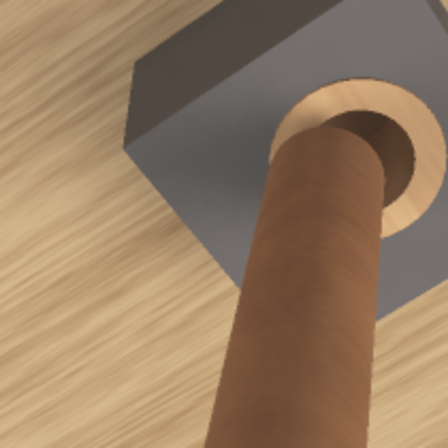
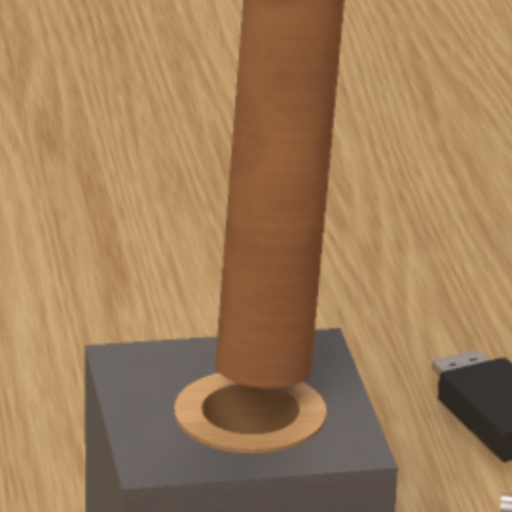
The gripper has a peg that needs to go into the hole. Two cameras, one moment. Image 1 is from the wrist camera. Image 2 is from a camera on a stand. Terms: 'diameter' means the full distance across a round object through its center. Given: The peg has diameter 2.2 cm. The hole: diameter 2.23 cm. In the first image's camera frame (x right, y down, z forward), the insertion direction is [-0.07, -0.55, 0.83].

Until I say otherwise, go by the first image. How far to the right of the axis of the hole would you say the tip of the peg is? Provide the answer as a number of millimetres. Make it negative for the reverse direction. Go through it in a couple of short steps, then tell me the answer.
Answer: Leading end at [326, 180], hole at [358, 163]
Gap along the axis ≈ 7.1 mm
Pushed straight in, it lands at [323, 164]
Its miss has a component of 34.0 px to the left
Scale that way ≈ 5.17 px/mm
Offset = 34.0 / 5.17 = 6.6 mm
Answer: -6.6

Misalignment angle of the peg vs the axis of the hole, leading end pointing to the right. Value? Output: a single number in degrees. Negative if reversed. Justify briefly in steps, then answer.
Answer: Leading end at [326, 180]
50 mm back along its center line: [305, 321]
If it were straight, that would be at [349, 319]
The difference has a component of 43.6 px to the left
At about 6.35 px/mm, that's 43.6 / 6.35 = 6.9 mm
Its tail end leans asin(6.9 / 50) = 8° that way, so its leading end points to the right
Answer: 8

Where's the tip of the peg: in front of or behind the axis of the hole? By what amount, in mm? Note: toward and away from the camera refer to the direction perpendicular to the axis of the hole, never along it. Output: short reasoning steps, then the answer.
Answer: The first image: leading end at [326, 180], hole at [358, 163]
The second image: leading end at [263, 368], hole at [250, 408]
Let g be the gap along the axis, d the offset away from the first image's camera, and s the offset to the right in the first image
s ≈ -6.6 mm
In the first image it looks 1.7 mm out along the axis: 0.43 g + 0.9 d + 0.03 s = 1.7
In the second image it looks 9.3 mm out along the axis: 0.85 g + 0.11 d - 0.51 s = 9.3
Solving: g = 7.2 mm, d = -1.3 mm
Answer: 1.3 mm in front
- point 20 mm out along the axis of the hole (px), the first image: [368, 211]
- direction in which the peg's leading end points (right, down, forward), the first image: [0.07, -0.55, 0.83]
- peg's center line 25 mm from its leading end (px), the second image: [271, 266]
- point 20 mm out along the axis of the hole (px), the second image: [252, 332]
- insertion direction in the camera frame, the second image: [-0.05, 0.87, 0.49]
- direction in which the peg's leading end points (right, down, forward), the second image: [-0.09, 0.92, 0.37]
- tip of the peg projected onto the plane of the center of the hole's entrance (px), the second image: [262, 394]

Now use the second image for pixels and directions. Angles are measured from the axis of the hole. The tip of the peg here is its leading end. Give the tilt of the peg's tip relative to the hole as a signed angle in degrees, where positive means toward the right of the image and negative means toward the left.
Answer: -3°

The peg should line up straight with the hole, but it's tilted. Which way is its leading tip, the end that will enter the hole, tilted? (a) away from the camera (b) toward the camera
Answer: b
